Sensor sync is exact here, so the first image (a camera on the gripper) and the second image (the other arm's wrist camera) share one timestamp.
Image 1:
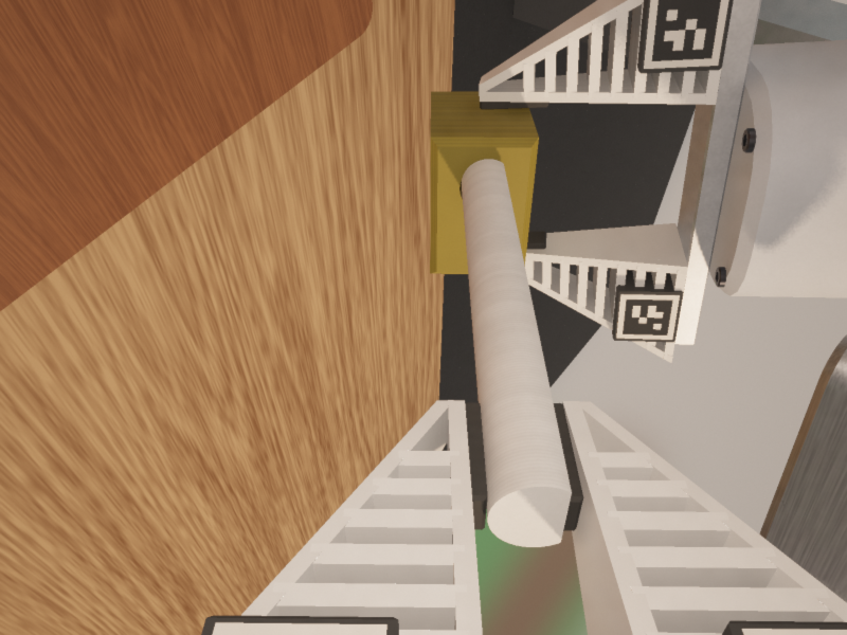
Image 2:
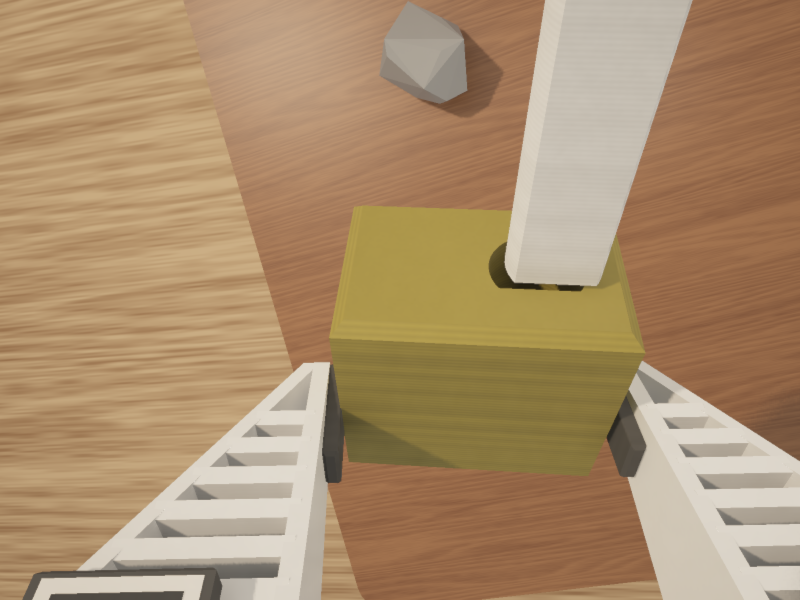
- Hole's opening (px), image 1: x=485, y=188
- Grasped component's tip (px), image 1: x=487, y=183
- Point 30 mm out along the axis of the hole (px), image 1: x=495, y=256
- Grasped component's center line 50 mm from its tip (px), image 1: x=506, y=313
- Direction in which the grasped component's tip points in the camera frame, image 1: [0.01, -0.61, 0.79]
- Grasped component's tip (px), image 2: x=552, y=264
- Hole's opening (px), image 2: x=537, y=269
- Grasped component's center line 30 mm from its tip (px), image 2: x=610, y=24
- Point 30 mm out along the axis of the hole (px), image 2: x=587, y=35
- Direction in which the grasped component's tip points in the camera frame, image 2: [0.01, 0.67, 0.74]
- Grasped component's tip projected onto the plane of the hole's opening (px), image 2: x=551, y=270
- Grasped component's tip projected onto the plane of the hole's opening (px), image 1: x=486, y=181
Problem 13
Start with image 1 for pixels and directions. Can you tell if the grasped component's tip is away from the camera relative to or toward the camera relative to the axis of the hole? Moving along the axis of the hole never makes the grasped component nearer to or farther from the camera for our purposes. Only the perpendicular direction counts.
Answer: Toward
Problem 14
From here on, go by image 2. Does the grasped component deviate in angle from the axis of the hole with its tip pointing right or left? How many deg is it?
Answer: 0°
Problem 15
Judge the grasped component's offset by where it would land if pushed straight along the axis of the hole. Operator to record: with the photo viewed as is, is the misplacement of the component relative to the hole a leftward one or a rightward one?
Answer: Rightward
